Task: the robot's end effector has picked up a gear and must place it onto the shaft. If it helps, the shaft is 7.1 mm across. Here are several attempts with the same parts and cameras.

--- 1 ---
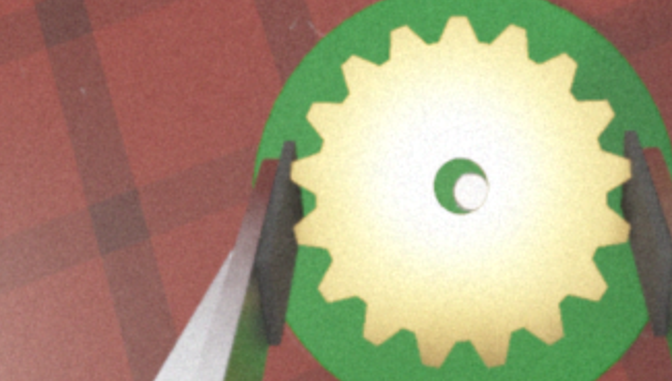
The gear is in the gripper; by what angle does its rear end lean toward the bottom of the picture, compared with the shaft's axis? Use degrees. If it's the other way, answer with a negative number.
2

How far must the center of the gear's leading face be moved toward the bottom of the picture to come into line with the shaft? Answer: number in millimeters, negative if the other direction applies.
0.1

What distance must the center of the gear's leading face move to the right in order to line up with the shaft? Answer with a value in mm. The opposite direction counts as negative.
2.2

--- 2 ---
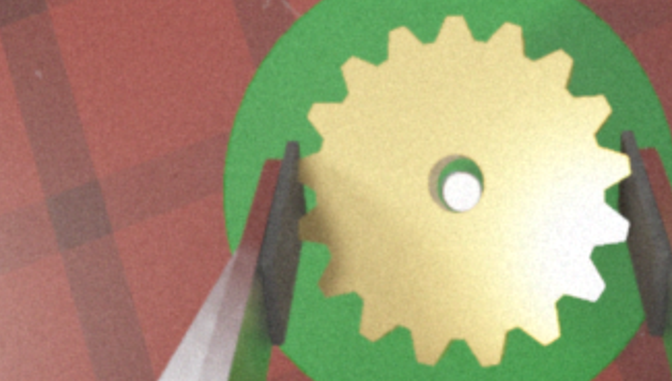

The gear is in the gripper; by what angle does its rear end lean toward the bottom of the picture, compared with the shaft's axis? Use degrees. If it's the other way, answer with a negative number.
-4

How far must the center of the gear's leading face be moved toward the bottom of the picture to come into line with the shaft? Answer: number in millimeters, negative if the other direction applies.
1.3

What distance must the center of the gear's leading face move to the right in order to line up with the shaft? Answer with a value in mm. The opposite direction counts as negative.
0.1

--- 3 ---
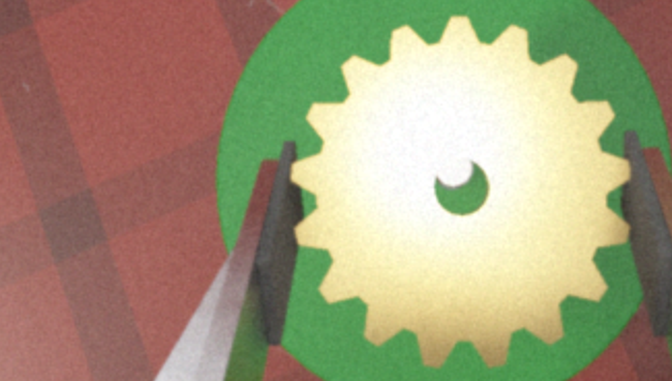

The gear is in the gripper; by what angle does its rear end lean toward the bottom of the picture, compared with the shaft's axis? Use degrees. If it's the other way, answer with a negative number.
2

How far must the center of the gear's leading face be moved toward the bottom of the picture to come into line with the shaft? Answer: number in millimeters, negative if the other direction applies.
-3.5

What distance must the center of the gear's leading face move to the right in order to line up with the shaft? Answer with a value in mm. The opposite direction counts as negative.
-0.8

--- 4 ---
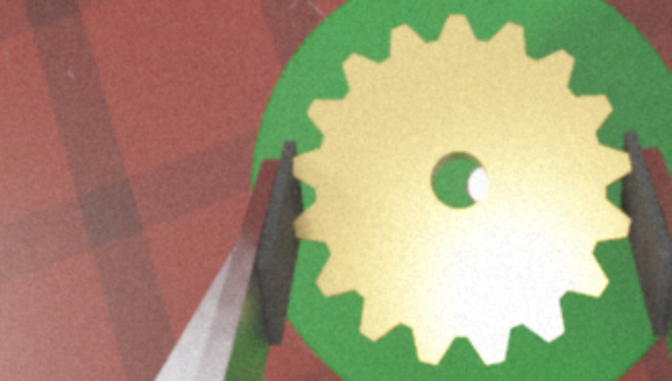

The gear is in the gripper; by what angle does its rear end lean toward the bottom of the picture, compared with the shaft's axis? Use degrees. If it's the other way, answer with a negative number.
-6

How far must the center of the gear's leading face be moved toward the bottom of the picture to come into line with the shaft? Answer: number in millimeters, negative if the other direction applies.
-0.2

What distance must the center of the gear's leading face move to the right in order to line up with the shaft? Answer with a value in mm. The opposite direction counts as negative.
4.5

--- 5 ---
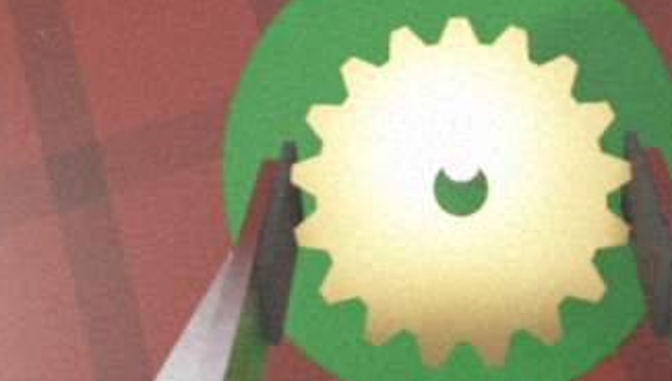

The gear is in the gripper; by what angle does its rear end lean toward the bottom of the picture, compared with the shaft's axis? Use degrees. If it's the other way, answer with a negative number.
2

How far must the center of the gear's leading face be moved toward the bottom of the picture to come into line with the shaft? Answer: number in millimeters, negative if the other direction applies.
-3.8

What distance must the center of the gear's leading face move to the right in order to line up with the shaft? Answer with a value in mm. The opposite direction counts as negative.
0.2

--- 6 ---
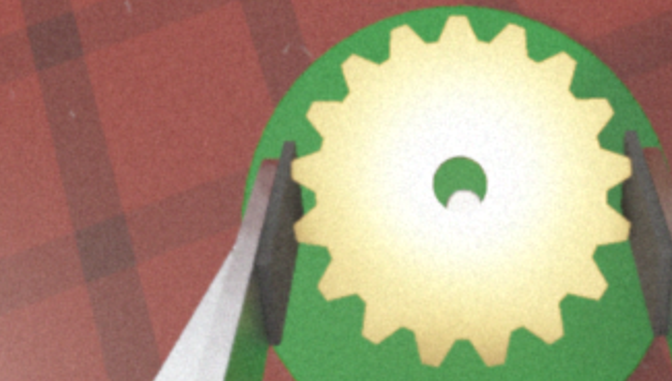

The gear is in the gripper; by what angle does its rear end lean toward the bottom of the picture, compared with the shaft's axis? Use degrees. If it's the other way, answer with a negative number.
4

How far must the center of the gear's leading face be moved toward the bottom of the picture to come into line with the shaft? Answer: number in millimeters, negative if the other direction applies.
1.5

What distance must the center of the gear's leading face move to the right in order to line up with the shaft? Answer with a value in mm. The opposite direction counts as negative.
0.6

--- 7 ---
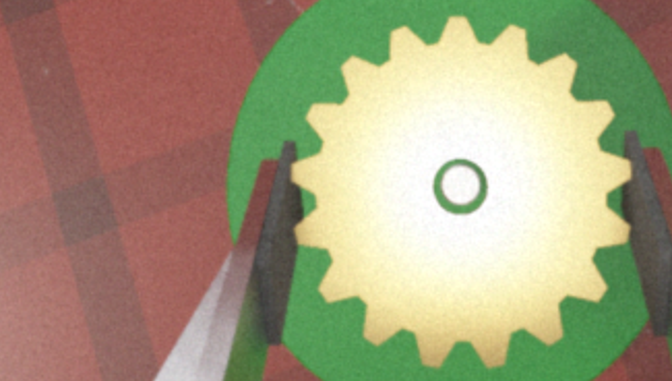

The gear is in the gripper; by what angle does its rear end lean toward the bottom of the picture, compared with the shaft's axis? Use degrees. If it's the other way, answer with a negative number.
0

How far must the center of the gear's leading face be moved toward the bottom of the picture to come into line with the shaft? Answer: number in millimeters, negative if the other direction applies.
0.0

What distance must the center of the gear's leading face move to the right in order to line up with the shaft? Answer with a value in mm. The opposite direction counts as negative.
0.0
